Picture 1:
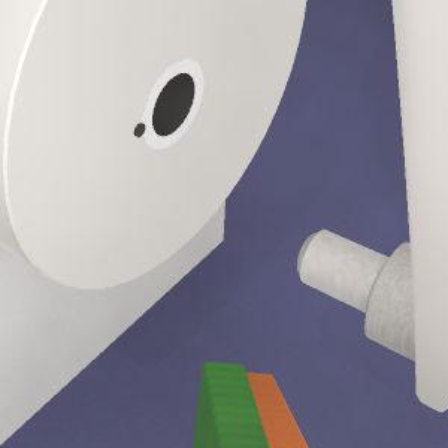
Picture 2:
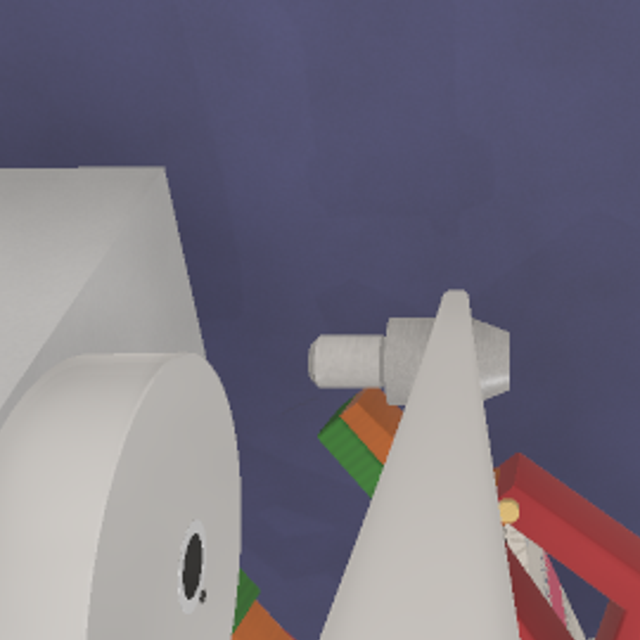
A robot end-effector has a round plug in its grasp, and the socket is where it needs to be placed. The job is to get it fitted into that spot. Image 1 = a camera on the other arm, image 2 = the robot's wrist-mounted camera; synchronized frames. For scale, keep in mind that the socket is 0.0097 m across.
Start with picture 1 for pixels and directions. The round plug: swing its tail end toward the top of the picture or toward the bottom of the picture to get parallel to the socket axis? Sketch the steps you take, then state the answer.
Tip at [307, 252]
10 mm back along its center line: [364, 279]
If it were straight, that would be at [363, 282]
The difference has a component of 3.9 px toward the top of the picture
At about 6.41 px/mm, that's 3.9 / 6.41 = 0.6 mm
Its tail end leans asin(0.6 / 10) = 3° that way, so its tip points toward the bottom of the picture
=> down

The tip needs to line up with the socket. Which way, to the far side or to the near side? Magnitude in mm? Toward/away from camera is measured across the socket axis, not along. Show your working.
Picture 1: tip at [307, 252], socket at [173, 104]
Picture 2: tip at [312, 361], socket at [192, 566]
Let g be the gap along the axis, d the offset away from picture 1's camera, and s the offset downward in picture 1
s ≈ 10.9 mm
In picture 1 it looks 29.9 mm out along the axis: 0.86 g + 0.51 d - 0.03 s = 29.9
In picture 2 it looks -33.7 mm across the axis (down is positive): -0.99 d - 0.14 s = -33.7
Solving: g = 15.9 mm, d = 32.5 mm
=> near side, 32.5 mm

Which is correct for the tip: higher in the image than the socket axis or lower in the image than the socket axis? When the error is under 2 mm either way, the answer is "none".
lower
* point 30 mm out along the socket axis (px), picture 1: [368, 195]
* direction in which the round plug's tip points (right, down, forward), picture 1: [-0.75, -0.29, 0.59]
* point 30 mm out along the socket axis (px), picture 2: [386, 559]
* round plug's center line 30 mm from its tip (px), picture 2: [479, 361]
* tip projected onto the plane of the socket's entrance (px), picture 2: [222, 362]
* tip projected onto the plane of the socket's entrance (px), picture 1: [228, 210]
